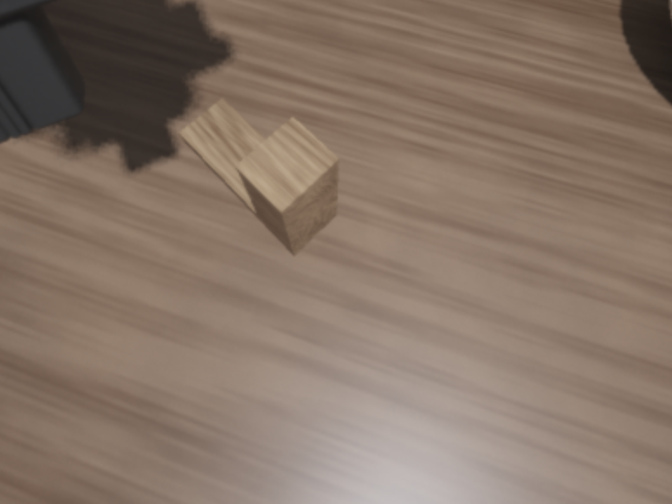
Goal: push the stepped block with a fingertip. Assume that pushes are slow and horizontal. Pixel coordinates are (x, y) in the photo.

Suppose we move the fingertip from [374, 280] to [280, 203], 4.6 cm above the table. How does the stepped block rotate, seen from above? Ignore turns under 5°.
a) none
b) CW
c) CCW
b
